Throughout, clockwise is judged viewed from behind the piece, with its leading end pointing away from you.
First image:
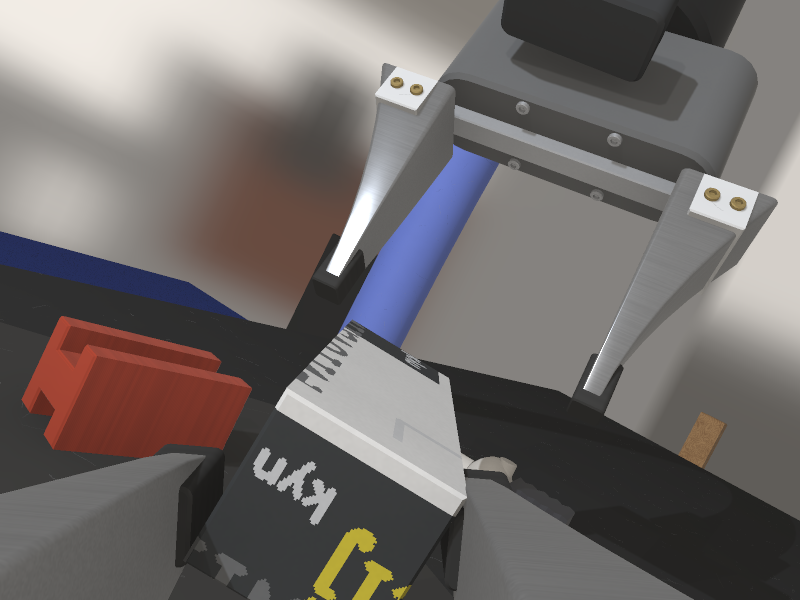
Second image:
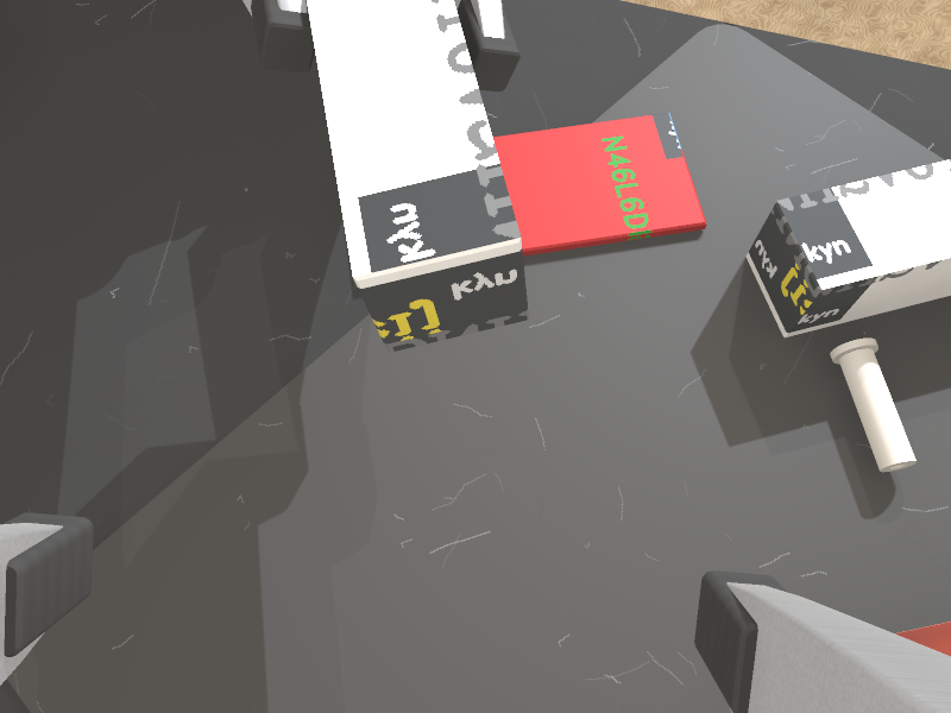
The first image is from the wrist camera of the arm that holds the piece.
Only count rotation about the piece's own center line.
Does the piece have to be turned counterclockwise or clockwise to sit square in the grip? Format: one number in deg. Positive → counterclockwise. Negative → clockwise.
+26.4

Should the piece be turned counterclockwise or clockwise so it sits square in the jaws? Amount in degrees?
Counterclockwise, 26.4°
